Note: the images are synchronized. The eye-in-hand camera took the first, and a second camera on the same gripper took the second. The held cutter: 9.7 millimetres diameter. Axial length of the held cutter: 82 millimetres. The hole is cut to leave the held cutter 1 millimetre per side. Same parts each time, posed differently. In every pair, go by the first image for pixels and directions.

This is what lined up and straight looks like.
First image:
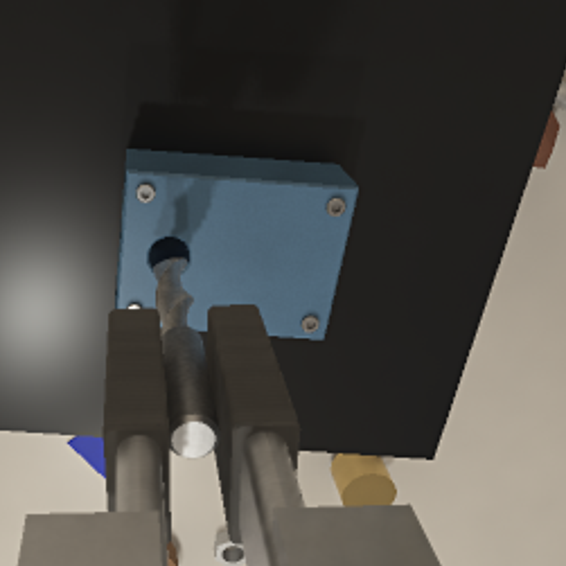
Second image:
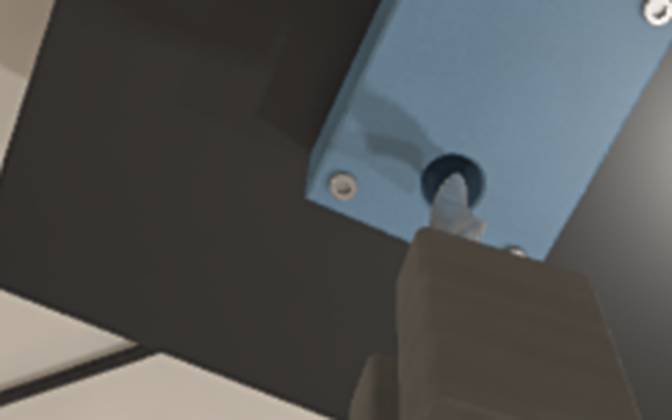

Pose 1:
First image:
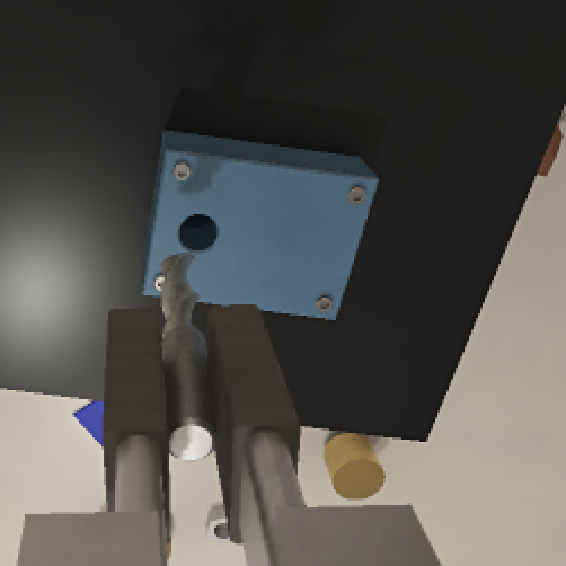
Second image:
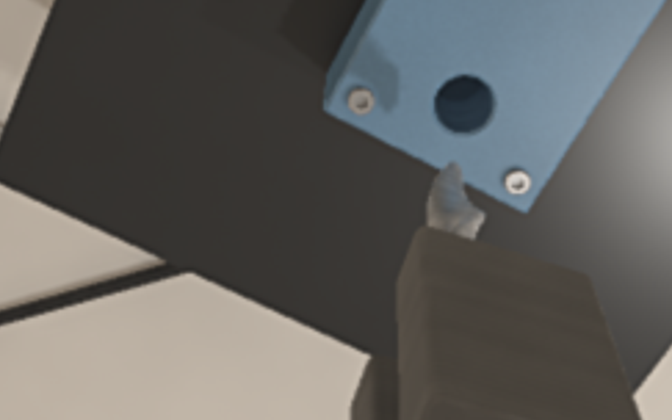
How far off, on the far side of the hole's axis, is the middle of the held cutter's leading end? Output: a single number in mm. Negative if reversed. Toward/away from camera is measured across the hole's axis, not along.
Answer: -3

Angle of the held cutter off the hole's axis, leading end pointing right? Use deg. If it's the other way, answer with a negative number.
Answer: +1

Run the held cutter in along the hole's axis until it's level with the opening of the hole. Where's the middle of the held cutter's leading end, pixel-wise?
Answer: (173, 229)

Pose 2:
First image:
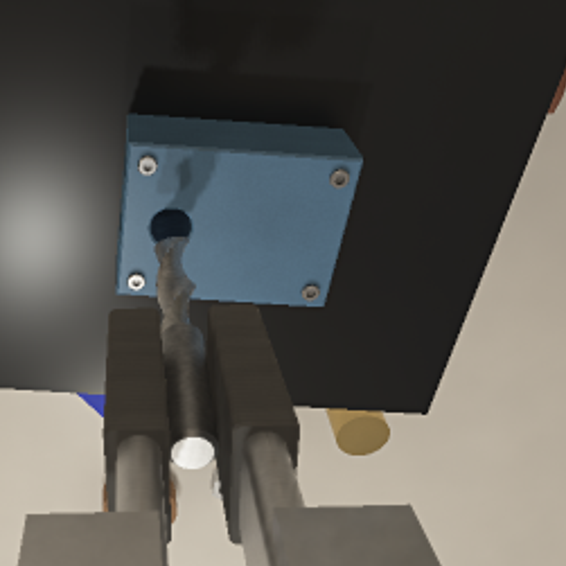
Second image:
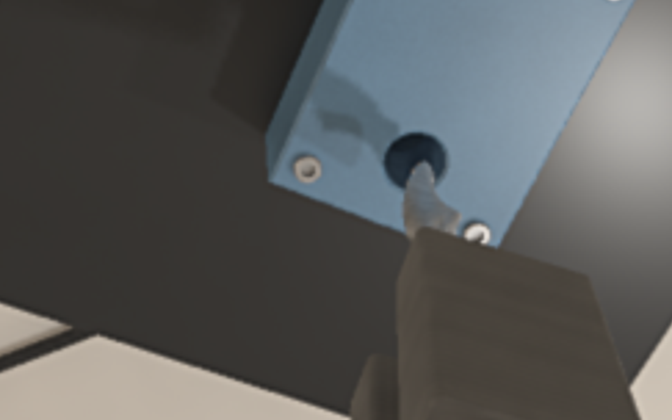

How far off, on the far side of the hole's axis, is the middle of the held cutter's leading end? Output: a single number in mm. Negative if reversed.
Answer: 0

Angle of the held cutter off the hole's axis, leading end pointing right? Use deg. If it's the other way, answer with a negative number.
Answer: 0

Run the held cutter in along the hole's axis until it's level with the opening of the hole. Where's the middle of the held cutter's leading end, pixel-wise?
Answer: (169, 227)
